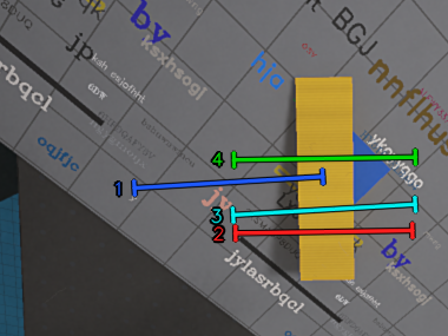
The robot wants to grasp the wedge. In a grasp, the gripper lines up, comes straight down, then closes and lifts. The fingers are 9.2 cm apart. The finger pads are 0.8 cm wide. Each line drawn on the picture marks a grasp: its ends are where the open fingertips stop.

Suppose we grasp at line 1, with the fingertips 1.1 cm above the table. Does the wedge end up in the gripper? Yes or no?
No
